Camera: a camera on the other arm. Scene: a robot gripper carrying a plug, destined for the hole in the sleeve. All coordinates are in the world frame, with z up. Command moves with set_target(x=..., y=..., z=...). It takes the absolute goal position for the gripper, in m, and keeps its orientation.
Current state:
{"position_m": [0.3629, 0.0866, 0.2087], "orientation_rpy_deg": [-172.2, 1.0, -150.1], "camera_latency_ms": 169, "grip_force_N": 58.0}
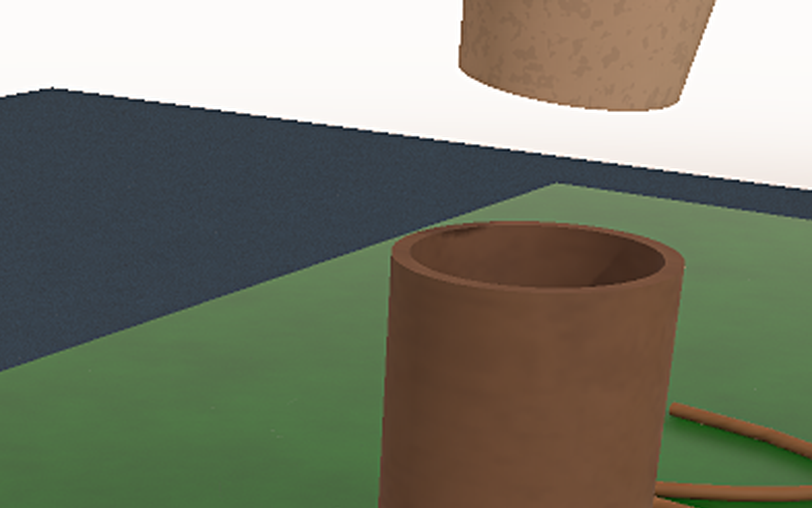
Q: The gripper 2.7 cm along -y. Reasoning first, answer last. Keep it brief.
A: Now at [0.3629, 0.0866, 0.2087]
Move by [0.0000, -0.0270, 0.0000]
x: 0.3629 + 0.0000 = 0.3629
y: 0.0866 - 0.0270 = 0.0596
z: 0.2087 + 0.0000 = 0.2087
=> set_target(x=0.3629, y=0.0596, z=0.2087)

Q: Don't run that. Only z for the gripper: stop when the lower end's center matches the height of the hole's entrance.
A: set_target(x=0.3629, y=0.0866, z=0.1897)
